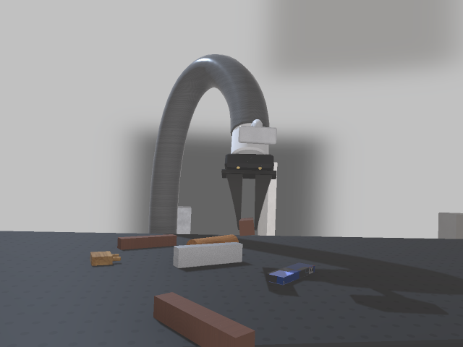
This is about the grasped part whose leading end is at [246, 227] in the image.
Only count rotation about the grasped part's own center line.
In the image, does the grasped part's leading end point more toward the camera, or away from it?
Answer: toward
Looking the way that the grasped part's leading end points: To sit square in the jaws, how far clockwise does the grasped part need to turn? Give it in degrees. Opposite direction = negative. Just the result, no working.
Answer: -7
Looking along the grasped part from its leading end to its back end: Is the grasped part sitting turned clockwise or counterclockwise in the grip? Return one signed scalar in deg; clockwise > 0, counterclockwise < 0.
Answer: -7
